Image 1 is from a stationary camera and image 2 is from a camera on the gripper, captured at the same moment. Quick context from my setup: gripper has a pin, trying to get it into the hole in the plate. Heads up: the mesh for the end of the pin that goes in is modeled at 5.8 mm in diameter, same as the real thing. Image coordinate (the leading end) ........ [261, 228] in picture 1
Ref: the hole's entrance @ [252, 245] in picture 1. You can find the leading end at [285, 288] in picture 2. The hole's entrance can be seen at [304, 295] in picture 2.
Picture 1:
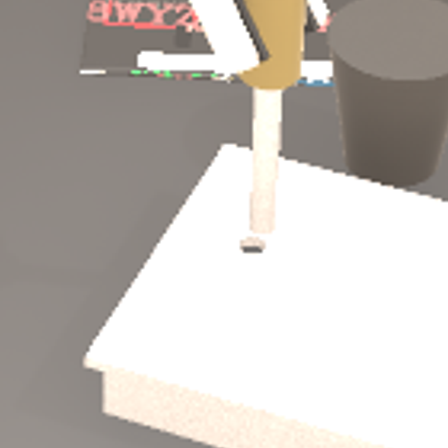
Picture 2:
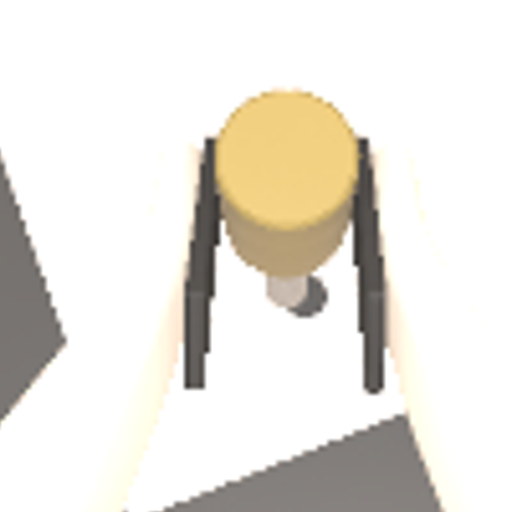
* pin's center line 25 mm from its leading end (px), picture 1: [266, 138]
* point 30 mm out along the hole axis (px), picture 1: [257, 137]
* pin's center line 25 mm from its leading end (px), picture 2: [286, 249]
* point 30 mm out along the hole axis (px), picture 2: [308, 250]
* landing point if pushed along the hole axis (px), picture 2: [285, 293]
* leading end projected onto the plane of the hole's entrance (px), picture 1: [261, 241]
